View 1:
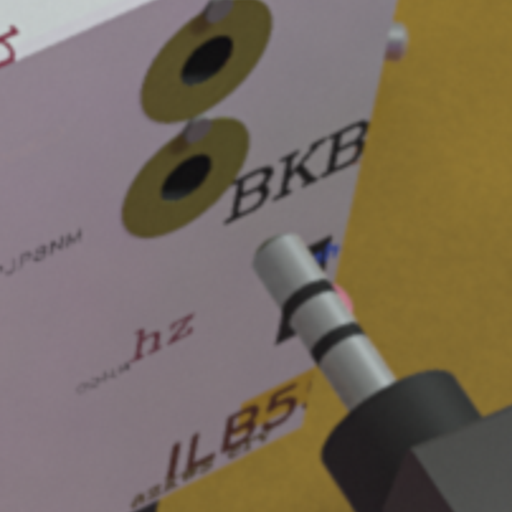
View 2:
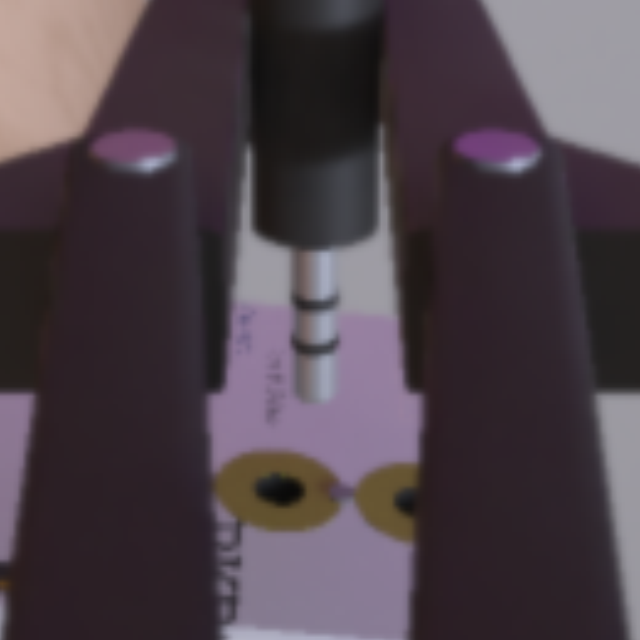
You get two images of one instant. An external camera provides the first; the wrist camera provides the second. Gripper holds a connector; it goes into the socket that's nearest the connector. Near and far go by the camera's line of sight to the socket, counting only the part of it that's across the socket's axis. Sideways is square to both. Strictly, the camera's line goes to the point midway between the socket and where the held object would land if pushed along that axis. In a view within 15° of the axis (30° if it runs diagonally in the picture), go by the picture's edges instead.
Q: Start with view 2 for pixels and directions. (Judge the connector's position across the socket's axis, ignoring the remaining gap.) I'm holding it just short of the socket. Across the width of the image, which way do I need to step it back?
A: To the left.
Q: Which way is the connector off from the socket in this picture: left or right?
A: right
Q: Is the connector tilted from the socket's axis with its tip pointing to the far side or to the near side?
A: near side
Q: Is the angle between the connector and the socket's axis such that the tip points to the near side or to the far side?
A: near side
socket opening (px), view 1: [185, 177]
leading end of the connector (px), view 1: [271, 246]
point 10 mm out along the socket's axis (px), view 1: [280, 280]
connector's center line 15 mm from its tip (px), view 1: [397, 432]
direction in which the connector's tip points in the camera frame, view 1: [-0.46, -0.75, 0.47]
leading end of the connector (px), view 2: [315, 396]
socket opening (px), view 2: [279, 490]
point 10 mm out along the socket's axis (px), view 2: [293, 377]
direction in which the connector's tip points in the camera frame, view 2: [0.00, 0.98, 0.20]
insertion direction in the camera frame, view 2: [-0.11, 0.95, 0.29]
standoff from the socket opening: 9 mm
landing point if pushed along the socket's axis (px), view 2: [302, 492]
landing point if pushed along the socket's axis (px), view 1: [190, 158]
